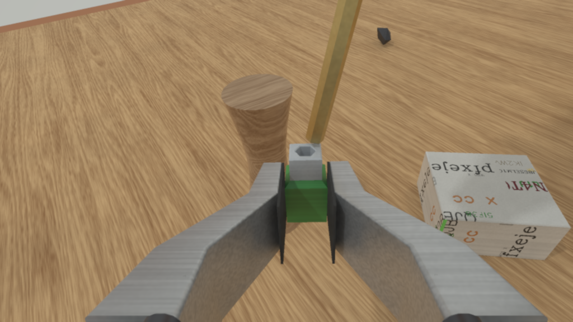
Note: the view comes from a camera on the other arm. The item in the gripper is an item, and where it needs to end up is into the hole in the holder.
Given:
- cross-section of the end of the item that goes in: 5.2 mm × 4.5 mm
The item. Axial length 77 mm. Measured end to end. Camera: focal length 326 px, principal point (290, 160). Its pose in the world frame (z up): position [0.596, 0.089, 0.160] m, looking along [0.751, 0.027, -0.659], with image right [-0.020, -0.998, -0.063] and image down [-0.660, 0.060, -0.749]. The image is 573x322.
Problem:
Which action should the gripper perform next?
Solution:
Swing the item's tail end 12 deg left, pivoting on its leading end. Shift the item 3 mm left and 3 mm to the near side. Then guide it straight in.
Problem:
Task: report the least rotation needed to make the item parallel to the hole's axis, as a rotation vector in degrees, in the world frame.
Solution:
[-12, 1, 1]
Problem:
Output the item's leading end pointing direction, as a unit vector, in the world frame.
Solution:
[-0.08, 0.23, -0.97]
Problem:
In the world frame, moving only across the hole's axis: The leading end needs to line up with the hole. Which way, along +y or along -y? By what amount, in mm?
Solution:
3 mm +y
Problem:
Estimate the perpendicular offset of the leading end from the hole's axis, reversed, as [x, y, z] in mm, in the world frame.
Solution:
[-3.1, 2.7, 0.4]
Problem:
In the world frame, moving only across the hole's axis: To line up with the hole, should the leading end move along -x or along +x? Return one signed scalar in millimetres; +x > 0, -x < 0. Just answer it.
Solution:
-3
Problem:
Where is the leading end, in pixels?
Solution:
(314, 139)
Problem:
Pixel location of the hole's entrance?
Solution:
(305, 150)
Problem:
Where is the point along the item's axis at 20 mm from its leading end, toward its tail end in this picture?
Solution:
(331, 71)
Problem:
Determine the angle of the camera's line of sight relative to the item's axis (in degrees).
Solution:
59
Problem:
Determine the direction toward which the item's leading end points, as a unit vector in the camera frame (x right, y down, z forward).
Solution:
[-0.17, 0.79, 0.59]
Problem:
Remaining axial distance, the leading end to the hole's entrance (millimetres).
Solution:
1 mm
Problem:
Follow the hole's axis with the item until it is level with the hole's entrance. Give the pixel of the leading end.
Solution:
(314, 144)
